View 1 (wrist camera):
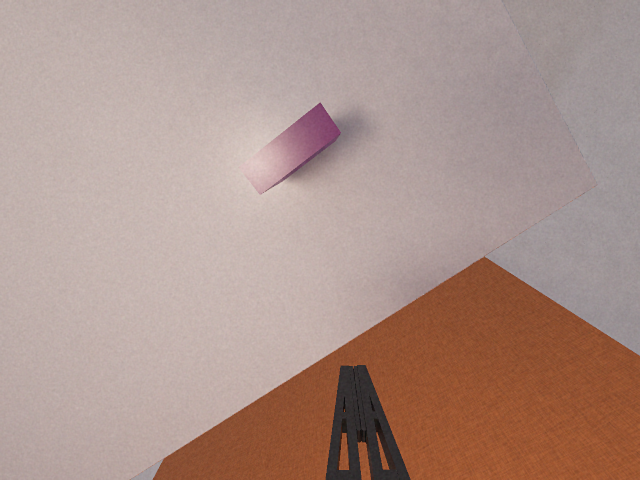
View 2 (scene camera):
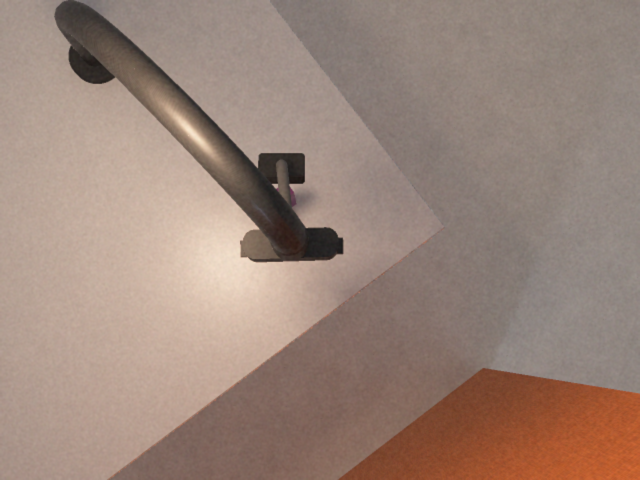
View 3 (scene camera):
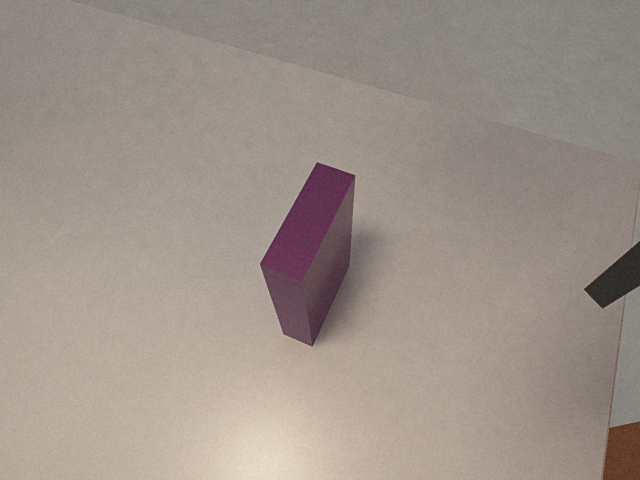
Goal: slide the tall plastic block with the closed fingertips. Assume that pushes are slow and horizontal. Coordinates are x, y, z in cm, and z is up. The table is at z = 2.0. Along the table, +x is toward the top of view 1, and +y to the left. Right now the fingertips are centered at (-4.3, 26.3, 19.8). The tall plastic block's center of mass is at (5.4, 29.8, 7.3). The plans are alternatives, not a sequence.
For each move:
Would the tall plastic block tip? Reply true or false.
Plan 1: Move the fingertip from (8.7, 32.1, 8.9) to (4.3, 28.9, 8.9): true
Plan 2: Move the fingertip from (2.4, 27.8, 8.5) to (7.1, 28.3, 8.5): true
